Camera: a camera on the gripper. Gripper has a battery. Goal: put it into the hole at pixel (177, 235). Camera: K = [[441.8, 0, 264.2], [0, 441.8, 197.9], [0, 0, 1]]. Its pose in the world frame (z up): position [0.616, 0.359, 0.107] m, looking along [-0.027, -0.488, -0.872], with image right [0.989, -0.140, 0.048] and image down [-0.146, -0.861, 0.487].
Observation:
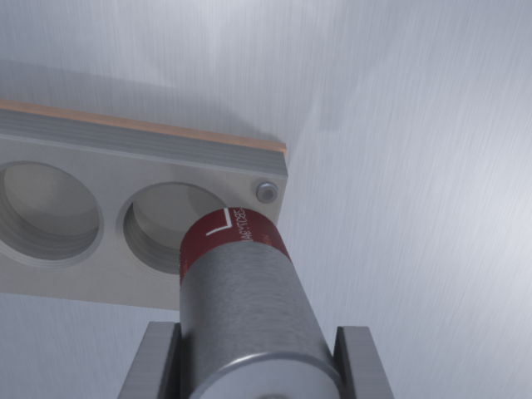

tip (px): (231, 253)
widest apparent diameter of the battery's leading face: 104 px
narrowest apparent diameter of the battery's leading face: 88 px
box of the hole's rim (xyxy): [122, 187, 232, 278]
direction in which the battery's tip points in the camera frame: [-0.18, -0.41, 0.89]
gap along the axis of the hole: 2.4 mm
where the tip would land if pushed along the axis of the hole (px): (232, 249)
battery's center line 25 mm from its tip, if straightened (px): (230, 309)
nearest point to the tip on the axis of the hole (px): (176, 240)

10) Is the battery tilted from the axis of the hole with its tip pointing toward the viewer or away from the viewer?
away

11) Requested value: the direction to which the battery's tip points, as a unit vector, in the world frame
[-0.14, -0.06, -0.99]

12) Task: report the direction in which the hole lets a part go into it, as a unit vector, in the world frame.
[0.00, 0.00, -1.00]

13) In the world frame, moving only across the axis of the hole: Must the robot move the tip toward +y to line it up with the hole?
yes

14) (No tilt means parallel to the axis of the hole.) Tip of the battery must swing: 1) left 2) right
2

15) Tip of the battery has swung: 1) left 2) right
1

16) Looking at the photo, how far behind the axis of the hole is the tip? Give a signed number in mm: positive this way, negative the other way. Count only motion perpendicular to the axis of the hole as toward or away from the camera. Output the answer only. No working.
2.9

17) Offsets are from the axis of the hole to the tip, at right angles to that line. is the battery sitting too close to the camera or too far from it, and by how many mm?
too far from the camera, 2.9 mm
